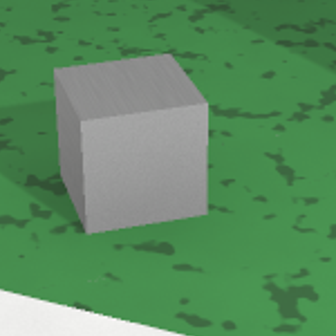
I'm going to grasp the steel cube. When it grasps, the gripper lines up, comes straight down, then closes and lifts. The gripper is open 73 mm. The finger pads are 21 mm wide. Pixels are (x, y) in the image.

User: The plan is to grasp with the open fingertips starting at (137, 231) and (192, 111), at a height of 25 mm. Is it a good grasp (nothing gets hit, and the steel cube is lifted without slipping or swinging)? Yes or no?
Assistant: No
